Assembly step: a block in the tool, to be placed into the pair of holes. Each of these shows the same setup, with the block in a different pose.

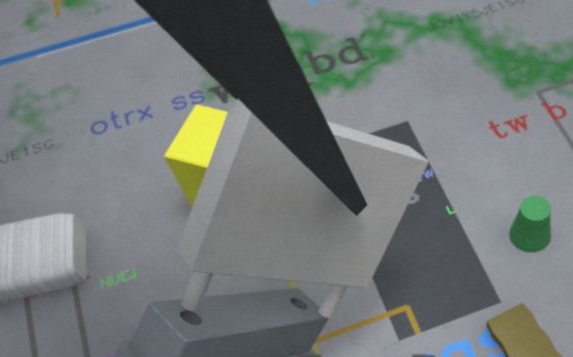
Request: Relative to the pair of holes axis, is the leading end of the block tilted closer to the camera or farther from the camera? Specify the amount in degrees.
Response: closer, 0.1°
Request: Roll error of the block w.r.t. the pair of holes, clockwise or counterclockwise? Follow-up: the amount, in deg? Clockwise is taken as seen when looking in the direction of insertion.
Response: clockwise, 17.5°
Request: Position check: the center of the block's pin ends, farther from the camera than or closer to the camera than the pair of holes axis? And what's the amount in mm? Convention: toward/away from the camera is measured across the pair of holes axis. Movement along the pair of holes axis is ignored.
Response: closer, 1.4 mm
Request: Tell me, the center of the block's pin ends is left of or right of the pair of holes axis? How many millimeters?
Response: right, 3.3 mm
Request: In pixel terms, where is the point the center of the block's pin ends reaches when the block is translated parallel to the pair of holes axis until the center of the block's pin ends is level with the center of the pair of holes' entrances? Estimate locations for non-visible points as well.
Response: (259, 317)

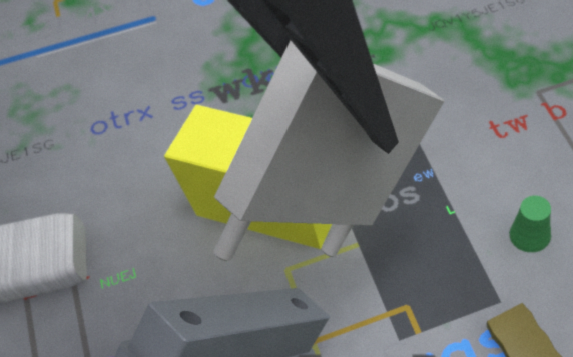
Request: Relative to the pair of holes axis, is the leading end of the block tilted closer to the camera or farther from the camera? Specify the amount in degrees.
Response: 0.0°
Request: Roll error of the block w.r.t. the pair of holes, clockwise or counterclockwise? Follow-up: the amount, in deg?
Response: 0.0°
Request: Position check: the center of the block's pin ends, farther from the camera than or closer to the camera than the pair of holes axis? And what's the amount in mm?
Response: 0.0 mm
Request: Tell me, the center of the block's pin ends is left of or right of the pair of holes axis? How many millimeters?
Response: 0.0 mm
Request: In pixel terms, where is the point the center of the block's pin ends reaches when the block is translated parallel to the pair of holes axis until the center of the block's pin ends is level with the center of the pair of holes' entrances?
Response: (250, 310)
